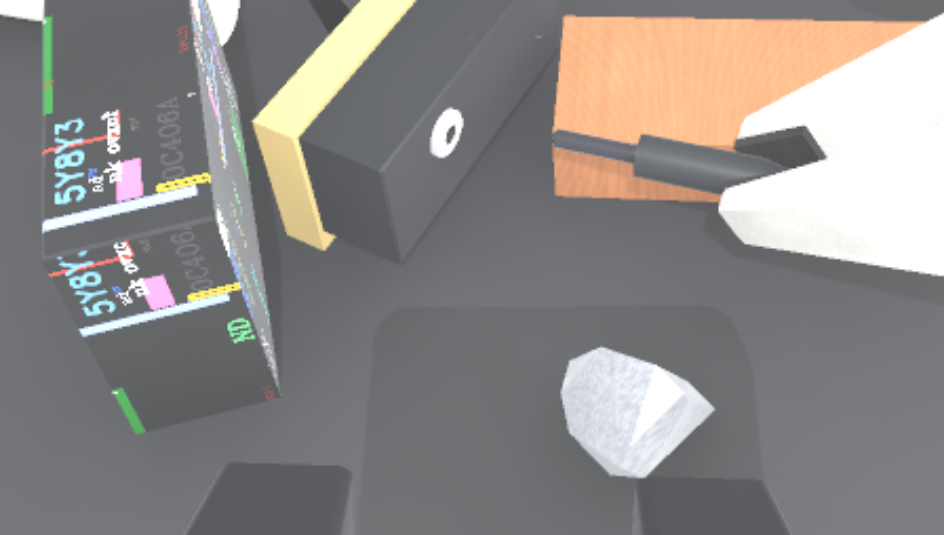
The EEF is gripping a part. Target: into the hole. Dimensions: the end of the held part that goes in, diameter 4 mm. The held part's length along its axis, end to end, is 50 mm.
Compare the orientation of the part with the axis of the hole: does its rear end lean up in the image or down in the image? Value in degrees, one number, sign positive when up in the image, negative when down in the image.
9
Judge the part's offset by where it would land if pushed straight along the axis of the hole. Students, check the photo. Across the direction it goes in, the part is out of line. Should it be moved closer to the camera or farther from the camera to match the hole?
Closer
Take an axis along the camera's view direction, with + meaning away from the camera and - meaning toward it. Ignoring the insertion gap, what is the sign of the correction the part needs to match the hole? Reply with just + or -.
-
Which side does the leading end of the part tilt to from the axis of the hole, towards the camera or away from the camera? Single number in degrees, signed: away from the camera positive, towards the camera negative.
-7
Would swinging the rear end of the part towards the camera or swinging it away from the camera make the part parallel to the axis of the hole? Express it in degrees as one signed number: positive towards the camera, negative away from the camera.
7
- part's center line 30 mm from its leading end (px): (696, 167)
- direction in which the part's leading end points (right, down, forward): [-0.94, -0.18, 0.28]
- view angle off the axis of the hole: 66°
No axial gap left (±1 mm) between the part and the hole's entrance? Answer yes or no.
no
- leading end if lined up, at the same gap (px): (534, 166)
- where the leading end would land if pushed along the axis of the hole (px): (471, 106)
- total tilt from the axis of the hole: 11°
